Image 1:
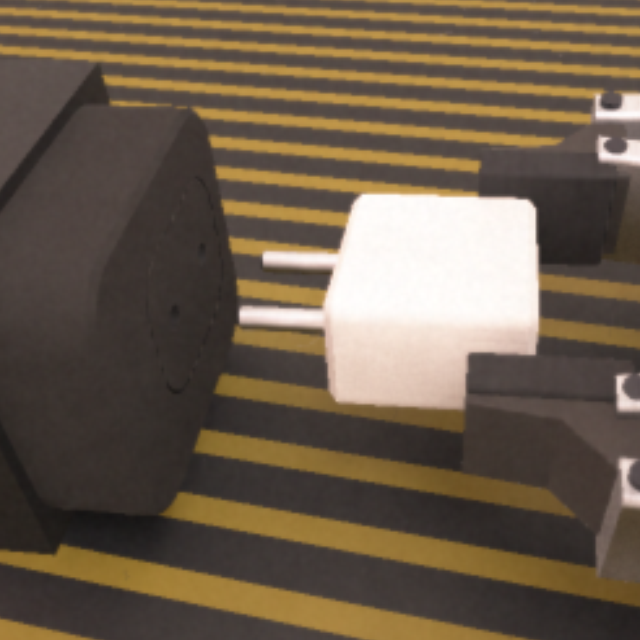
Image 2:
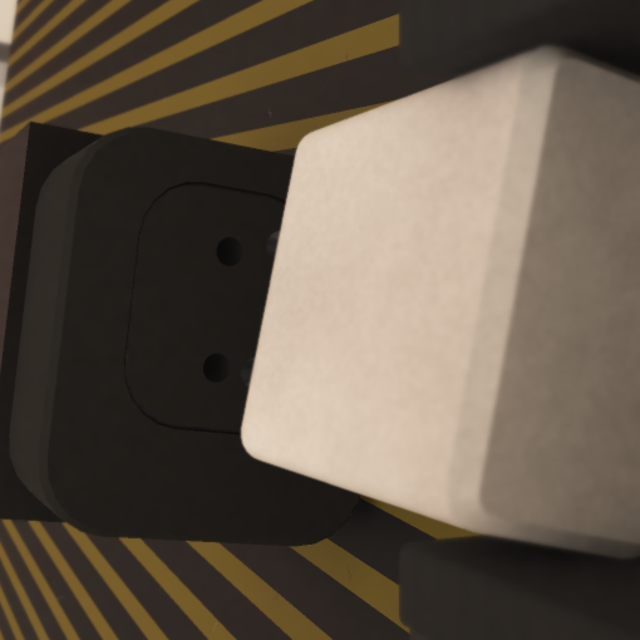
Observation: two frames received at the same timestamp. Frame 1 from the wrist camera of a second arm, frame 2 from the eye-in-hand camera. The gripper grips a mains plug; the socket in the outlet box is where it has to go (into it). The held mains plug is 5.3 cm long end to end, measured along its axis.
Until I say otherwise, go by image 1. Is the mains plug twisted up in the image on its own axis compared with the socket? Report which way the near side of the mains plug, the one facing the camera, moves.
yes
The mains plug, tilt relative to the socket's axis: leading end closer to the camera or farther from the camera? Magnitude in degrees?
0 degrees
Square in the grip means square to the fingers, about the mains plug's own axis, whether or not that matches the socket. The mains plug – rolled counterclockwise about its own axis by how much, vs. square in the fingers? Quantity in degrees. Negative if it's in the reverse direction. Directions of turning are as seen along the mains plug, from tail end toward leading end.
-13
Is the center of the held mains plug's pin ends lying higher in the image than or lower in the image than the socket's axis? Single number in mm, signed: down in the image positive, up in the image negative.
+0.1
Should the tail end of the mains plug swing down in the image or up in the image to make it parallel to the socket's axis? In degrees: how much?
0 degrees
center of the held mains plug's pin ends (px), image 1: (251, 288)
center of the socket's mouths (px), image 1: (189, 284)
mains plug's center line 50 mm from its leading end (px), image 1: (516, 300)
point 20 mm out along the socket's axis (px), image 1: (290, 289)
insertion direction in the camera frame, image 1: [-0.99, -0.06, 0.12]
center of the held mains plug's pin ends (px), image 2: (265, 309)
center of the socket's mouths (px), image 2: (223, 309)
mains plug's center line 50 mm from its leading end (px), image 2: (578, 306)
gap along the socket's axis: 12.3 mm
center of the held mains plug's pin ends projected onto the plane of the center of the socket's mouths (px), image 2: (224, 309)
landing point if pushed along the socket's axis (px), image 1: (189, 285)
